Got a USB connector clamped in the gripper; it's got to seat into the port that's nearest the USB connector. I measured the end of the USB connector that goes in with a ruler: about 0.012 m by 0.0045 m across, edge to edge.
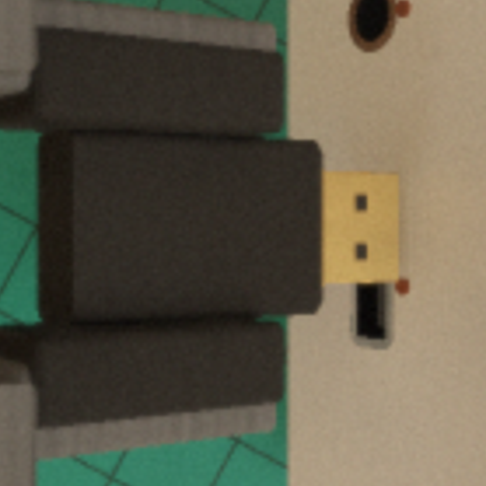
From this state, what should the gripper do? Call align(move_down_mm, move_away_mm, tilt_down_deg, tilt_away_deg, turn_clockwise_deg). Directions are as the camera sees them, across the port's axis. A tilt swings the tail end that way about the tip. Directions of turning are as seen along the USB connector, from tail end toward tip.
align(6.5, 3.8, 0, 0, 0)
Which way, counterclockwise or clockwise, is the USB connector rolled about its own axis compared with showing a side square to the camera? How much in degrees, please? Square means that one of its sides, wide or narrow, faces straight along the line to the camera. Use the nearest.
0°
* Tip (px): [386, 227]
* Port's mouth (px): [371, 284]
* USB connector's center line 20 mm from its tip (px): [241, 227]
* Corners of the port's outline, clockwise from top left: [357, 229], [386, 230], [386, 340], [357, 337]
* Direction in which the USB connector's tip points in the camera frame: [0.80, 0.00, 0.60]
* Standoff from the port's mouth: 1.1 mm
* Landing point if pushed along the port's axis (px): [393, 227]
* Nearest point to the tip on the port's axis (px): [364, 284]
